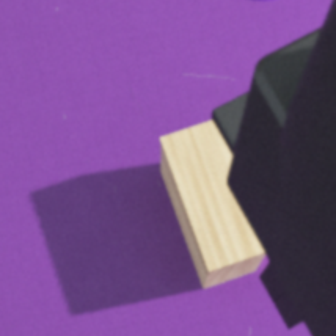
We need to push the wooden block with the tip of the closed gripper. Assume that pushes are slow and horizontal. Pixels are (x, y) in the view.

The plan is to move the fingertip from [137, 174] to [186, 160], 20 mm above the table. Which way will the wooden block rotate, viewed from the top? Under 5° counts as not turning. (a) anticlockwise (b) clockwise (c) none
b
